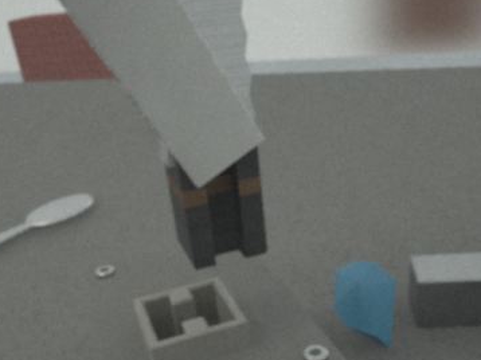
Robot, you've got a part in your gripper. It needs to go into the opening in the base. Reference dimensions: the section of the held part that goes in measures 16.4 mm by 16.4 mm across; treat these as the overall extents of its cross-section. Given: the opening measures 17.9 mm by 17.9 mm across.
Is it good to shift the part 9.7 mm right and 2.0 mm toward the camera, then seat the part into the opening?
No. That move goes the wrong way. Move the part 9.7 mm left and 2.0 mm toward the camera. Then guide it straight in.

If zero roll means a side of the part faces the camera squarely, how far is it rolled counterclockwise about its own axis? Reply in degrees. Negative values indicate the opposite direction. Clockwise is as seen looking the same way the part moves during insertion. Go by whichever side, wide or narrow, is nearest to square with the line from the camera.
+13.0

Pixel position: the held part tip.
[221, 247]

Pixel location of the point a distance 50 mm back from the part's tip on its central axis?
[189, 7]

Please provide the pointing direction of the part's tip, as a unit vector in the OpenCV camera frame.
[0.11, 0.89, 0.45]

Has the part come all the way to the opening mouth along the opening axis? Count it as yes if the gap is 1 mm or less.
No

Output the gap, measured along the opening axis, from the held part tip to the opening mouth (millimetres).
13.3 mm

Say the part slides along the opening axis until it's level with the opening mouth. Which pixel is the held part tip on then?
[228, 297]

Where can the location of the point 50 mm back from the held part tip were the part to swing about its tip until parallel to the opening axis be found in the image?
[187, 8]
